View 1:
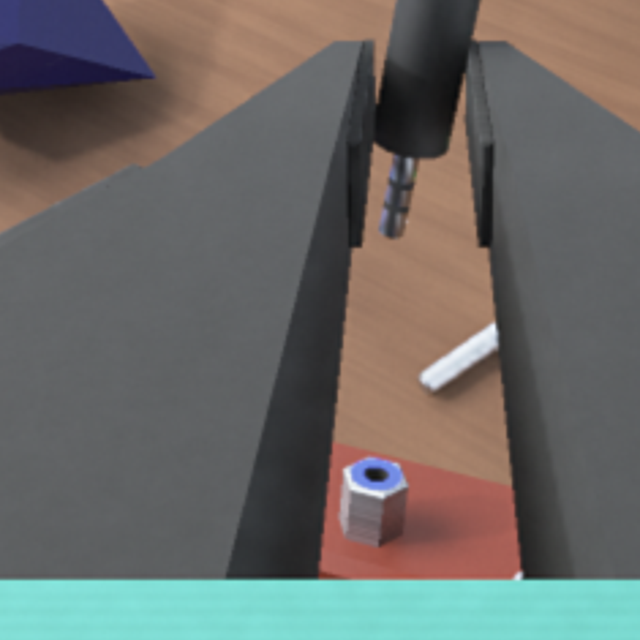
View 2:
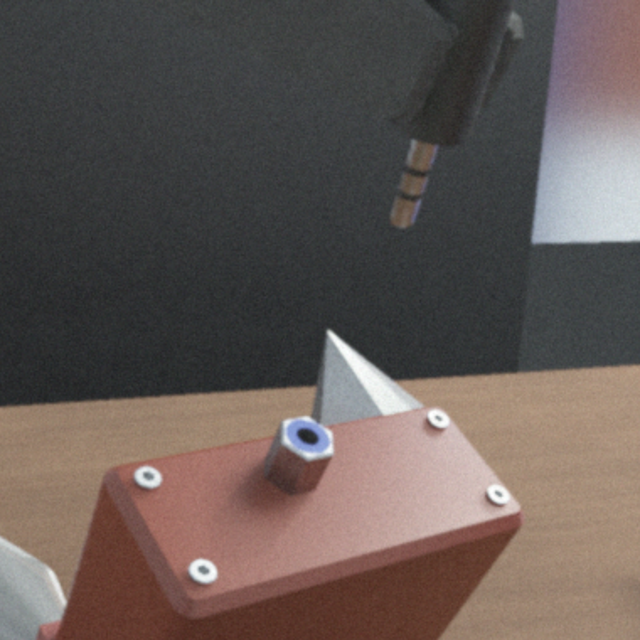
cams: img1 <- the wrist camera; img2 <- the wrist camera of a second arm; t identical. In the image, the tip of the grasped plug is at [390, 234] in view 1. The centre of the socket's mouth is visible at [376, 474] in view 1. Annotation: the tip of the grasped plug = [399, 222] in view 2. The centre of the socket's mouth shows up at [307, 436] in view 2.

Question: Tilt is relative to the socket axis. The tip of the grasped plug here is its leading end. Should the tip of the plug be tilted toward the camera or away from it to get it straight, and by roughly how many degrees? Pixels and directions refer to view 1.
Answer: Toward the camera, 5°
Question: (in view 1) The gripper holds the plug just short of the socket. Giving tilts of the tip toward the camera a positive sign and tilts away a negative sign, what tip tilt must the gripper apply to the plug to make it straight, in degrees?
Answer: +5°
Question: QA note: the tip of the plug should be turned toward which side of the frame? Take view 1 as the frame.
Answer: Right
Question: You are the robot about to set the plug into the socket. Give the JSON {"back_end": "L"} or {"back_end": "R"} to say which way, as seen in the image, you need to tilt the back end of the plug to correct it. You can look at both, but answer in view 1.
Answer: {"back_end": "L"}
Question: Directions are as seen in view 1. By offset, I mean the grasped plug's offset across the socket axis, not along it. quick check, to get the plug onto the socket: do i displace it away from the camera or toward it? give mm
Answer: away from the camera, 2.1 mm
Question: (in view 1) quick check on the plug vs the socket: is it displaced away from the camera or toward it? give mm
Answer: toward the camera, 2.1 mm
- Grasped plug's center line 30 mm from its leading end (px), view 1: [433, 26]
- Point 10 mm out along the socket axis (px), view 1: [382, 413]
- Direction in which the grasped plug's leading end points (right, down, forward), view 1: [-0.18, 0.91, 0.36]
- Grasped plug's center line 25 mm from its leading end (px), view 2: [456, 37]
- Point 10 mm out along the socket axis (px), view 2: [330, 389]
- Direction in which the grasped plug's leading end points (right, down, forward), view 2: [-0.17, 0.69, 0.71]
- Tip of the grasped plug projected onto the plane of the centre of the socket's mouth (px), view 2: [304, 424]
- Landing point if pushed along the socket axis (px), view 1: [365, 482]
